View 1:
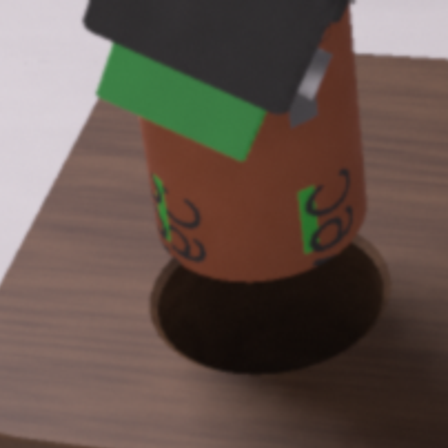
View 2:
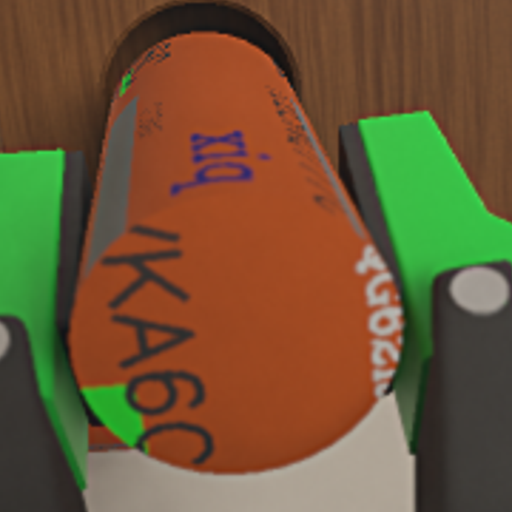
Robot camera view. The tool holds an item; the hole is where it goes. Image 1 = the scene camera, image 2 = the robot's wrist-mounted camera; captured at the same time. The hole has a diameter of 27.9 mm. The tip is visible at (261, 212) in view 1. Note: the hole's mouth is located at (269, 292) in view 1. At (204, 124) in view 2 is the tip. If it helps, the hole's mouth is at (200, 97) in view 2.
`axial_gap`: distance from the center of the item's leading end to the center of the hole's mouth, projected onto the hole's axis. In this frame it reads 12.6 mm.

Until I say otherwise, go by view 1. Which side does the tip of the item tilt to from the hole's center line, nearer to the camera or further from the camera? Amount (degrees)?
0 degrees
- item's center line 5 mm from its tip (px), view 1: (257, 179)
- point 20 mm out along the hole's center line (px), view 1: (252, 162)
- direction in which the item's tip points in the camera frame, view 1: [0.18, 0.69, 0.70]
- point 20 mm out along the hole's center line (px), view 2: (206, 139)
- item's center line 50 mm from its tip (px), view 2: (230, 295)
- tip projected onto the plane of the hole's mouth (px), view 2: (200, 99)
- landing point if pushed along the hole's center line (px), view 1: (271, 293)
